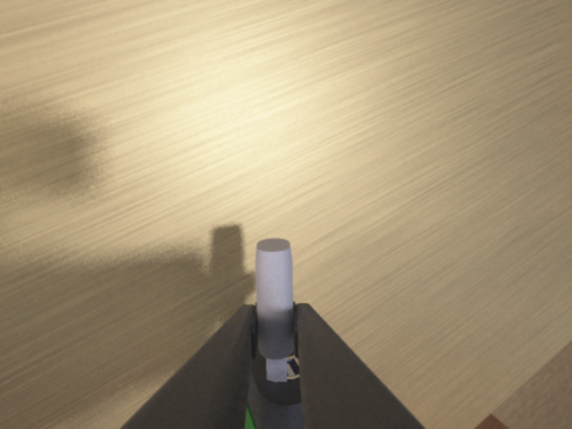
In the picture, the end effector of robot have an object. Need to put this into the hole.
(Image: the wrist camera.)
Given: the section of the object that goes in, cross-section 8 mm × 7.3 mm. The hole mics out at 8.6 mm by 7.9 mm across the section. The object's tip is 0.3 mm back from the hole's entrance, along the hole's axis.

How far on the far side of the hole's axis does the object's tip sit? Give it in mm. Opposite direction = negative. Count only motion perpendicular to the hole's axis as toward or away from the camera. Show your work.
Leading end at (277, 373), hole at (289, 368)
Gap along the axis ≈ 0.3 mm
Pushed straight in, it lands at (277, 374)
Its miss has a component of 6.4 px to the near side
Scale that way ≈ 2.03 px/mm
Offset = 6.4 / 2.03 = 3.2 mm
Final answer: -3.2

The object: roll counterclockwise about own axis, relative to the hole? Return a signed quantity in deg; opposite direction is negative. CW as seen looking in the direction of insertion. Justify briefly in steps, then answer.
Across its leading end, its midline runs from (267, 374) to (286, 373)
Matched to the hole, that would run from (267, 376) to (286, 370)
So it's rolled about 22° clockwise
Final answer: -22
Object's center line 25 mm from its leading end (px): (275, 315)
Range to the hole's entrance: 12.8 cm
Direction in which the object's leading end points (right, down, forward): [0.02, 0.97, 0.26]
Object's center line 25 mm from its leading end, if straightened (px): (277, 315)
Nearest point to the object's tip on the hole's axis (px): (289, 367)
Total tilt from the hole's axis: 2 degrees
